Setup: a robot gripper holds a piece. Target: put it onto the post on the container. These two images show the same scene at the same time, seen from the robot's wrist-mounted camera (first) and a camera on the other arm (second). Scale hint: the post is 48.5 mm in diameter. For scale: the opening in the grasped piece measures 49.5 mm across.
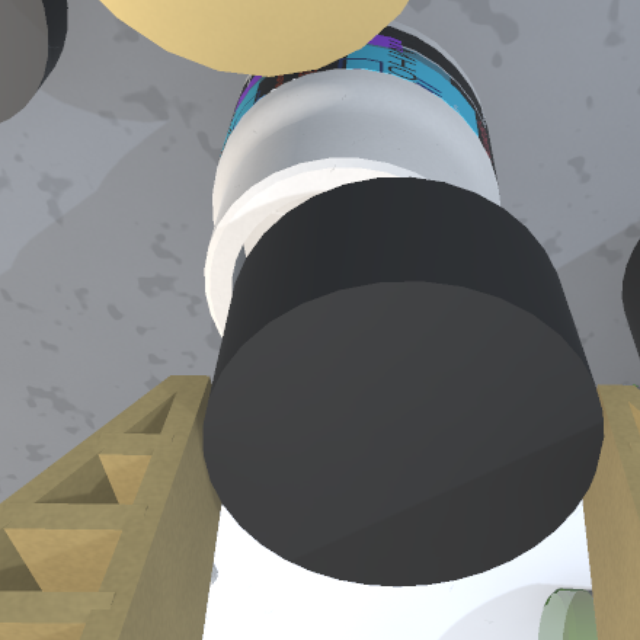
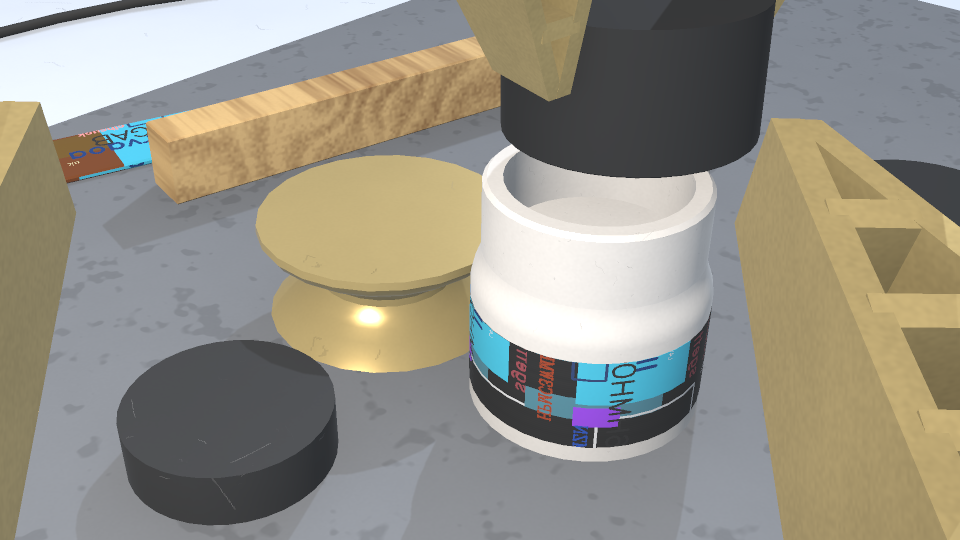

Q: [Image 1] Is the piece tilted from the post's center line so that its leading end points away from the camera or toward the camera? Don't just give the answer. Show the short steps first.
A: If it were straight, the piece would be seen about 37° from end-on
It's seen about 33° from end-on
Its back end leans 37 - 33 = 4° toward the camera, so its leading end points away from the camera
Answer: Away
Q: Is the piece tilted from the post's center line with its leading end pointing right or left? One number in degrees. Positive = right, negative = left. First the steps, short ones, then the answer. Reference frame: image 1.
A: Leading end at x=400, y=341
20 mm back along its center line: x=405, y=420
If it were straight, that would be at x=401, y=427
The difference has a component of 3.2 px right
At about 7.12 px/mm, that's 3.2 / 7.12 = 0.4 mm
Its back end leans asin(0.4 / 20) = 1° that way, so its leading end points left
Answer: -1
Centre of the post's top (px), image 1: x=355, y=304
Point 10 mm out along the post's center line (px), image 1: x=353, y=341
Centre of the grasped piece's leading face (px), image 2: x=628, y=125
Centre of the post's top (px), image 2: x=599, y=177
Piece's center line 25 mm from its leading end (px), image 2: x=635, y=5
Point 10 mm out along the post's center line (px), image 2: x=602, y=133
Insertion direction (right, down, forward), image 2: [-0.01, 0.84, 0.54]
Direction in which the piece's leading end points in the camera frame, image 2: [0.01, 0.87, 0.49]
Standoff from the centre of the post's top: 9.7 mm
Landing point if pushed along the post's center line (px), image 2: x=624, y=167
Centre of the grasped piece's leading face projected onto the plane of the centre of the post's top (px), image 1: x=400, y=305
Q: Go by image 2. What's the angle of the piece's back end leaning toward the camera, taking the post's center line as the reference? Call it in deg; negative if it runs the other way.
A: -3
